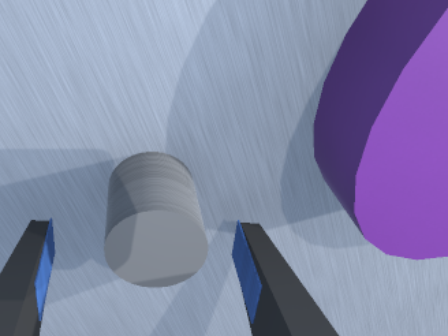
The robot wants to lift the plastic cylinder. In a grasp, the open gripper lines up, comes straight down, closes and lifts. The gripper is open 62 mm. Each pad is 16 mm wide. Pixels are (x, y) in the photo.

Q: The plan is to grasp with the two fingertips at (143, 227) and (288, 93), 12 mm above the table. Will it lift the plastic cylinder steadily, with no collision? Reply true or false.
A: false
